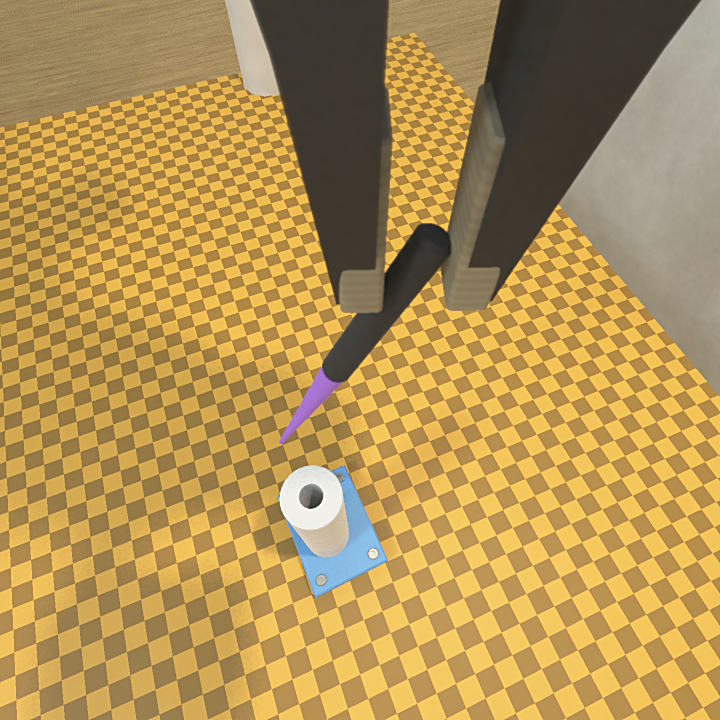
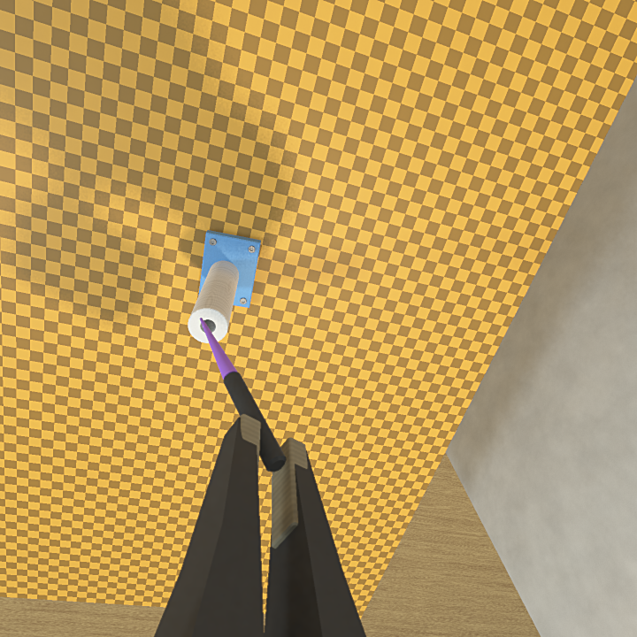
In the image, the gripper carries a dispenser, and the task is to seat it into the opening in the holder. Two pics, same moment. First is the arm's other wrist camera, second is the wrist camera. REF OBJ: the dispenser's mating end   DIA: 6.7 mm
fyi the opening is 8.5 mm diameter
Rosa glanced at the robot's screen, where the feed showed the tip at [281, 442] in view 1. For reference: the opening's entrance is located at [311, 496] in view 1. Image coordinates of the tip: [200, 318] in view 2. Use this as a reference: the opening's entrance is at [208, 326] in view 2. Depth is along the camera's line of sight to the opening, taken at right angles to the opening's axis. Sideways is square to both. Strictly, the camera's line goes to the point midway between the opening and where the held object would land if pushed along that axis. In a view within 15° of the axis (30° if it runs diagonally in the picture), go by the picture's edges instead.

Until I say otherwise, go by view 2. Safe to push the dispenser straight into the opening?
Not yet. Swing the dispenser's tail end 25 degrees left, pivoting on its tip. Shift the dispenser 4.6 mm right and 13.9 mm away from the camera. Then slide it straight in.
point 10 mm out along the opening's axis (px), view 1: [308, 489]
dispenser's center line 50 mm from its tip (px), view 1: [342, 361]
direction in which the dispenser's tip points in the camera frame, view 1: [-0.42, 0.52, 0.75]
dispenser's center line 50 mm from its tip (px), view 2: [235, 384]
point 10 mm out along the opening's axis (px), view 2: [205, 334]
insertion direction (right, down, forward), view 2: [-0.10, -0.42, 0.90]
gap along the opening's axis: 20.9 mm
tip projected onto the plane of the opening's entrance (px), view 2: [206, 301]
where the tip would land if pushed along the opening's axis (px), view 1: [289, 461]
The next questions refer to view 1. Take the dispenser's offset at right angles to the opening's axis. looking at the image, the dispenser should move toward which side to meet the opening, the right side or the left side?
the right side
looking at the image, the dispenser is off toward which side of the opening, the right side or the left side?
the left side
